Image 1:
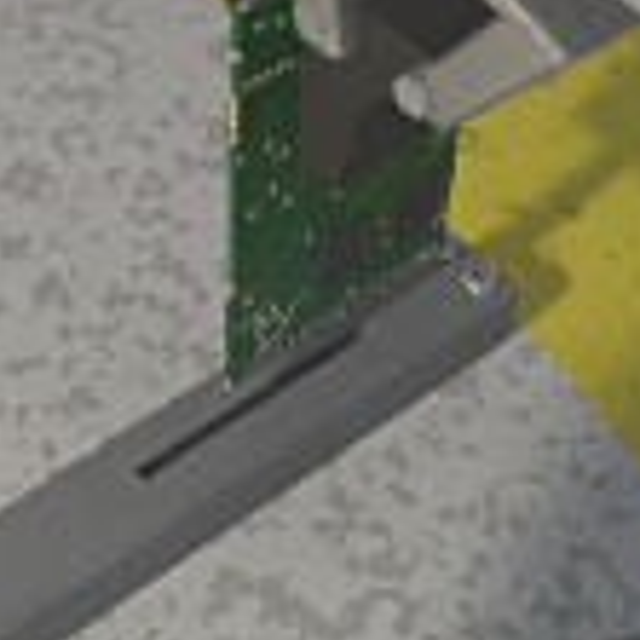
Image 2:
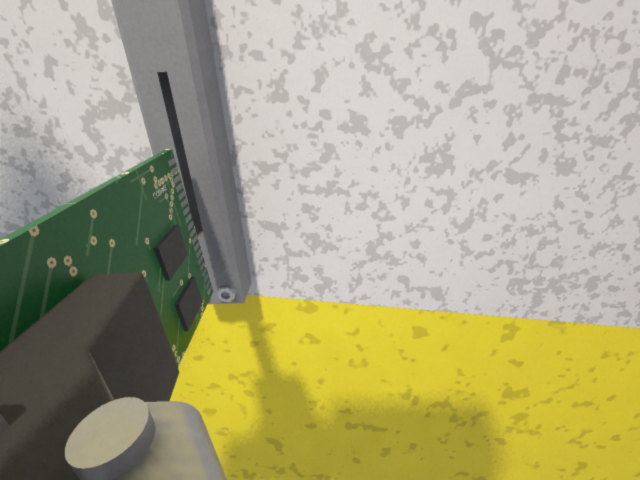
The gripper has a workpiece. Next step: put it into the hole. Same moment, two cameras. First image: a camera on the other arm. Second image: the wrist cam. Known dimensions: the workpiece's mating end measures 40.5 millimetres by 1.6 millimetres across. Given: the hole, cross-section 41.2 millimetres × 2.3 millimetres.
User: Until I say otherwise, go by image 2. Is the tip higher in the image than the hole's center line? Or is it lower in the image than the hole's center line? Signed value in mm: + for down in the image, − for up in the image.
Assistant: 15.4

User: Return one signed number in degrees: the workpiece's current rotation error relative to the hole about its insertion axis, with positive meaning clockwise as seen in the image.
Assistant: -2

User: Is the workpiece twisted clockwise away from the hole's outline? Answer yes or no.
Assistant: No

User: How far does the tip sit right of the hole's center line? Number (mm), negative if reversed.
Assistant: 1.8

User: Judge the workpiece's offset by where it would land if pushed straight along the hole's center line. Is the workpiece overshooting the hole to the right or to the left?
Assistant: right

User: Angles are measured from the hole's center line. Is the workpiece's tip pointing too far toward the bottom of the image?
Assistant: No

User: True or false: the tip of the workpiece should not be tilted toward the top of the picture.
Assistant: True

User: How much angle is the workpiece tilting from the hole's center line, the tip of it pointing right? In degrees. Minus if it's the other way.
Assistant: -1
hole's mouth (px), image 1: [257, 398]
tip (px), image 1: [337, 315]
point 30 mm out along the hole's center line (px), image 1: [259, 256]
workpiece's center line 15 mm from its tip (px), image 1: [344, 241]
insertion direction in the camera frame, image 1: [0.04, 0.50, 0.86]
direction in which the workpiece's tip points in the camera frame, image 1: [0.02, 0.54, 0.84]
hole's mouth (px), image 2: [183, 163]
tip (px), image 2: [192, 228]
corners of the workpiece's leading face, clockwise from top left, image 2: [165, 149], [172, 149], [213, 290], [208, 290]
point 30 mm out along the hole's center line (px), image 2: [113, 202]
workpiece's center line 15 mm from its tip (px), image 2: [169, 258]
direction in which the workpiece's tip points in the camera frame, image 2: [-0.01, -0.47, 0.88]
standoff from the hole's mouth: 5.8 mm
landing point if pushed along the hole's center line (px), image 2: [200, 219]
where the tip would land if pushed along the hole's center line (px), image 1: [335, 340]
